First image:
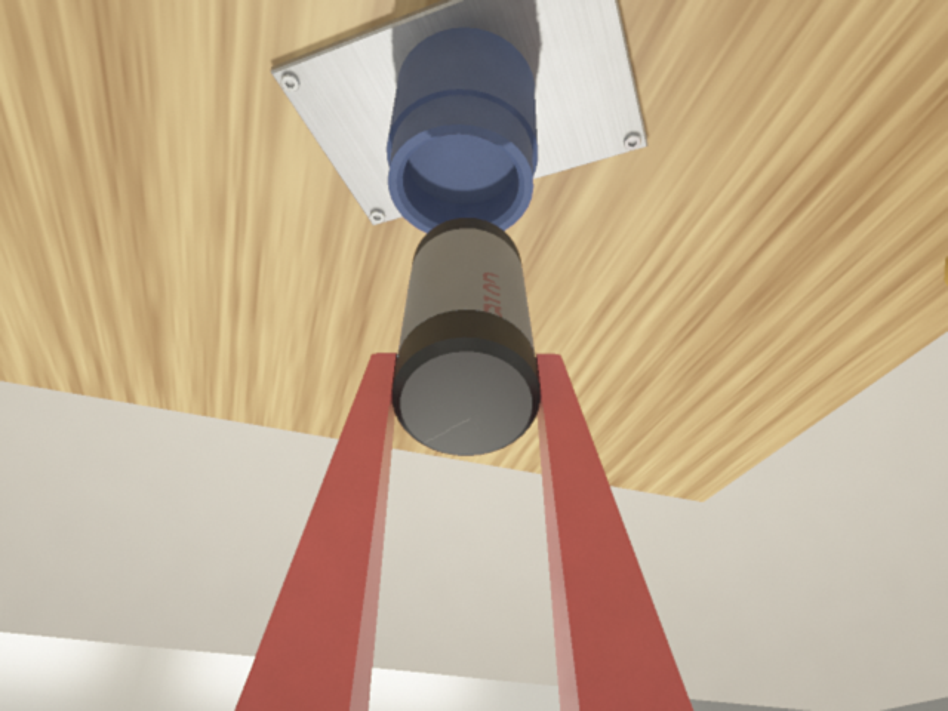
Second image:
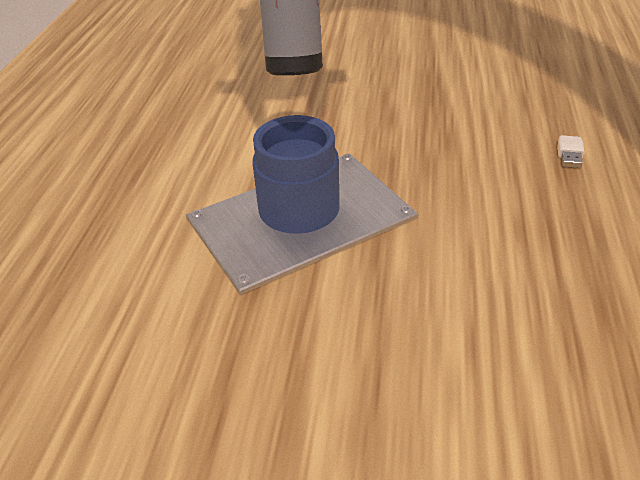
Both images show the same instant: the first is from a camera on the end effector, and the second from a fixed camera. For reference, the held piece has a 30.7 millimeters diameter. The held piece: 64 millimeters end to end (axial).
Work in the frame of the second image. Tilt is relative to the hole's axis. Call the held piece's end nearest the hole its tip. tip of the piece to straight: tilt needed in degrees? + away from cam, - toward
+20°
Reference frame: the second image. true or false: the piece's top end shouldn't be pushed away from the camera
true
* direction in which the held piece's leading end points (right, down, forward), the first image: [-0.01, -0.56, 0.83]
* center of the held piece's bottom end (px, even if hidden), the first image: (466, 266)
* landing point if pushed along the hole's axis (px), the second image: (298, 132)
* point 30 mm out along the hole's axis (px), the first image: (456, 254)
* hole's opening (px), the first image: (460, 188)
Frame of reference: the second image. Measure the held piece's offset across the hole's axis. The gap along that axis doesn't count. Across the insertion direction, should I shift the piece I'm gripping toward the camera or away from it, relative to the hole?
I should shift it toward the camera.
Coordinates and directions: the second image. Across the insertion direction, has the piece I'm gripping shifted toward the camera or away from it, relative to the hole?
It has shifted away from the camera.
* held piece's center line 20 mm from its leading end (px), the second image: (291, 33)
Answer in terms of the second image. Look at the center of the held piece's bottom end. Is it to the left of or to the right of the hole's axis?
right
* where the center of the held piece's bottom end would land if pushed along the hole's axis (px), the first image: (470, 178)
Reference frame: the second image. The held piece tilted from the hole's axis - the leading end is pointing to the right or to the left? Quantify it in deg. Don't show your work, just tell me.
0 deg
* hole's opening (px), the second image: (293, 136)
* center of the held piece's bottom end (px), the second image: (294, 71)
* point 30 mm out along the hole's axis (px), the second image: (290, 89)
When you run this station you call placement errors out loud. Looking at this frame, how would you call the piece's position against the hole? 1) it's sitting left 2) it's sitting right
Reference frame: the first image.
2
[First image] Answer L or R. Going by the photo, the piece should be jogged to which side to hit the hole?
L
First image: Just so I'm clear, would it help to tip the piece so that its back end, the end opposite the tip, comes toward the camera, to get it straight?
No
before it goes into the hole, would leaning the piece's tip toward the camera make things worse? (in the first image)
no
